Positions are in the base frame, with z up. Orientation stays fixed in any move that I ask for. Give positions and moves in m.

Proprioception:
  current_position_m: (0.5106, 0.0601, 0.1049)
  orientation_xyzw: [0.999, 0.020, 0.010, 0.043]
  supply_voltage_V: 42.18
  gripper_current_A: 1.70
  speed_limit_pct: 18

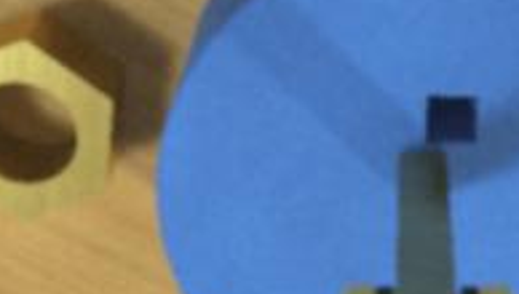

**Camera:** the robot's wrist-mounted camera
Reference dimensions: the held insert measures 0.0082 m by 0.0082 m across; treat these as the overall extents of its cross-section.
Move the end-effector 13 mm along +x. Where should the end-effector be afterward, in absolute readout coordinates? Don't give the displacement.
(0.5236, 0.0601, 0.1049)
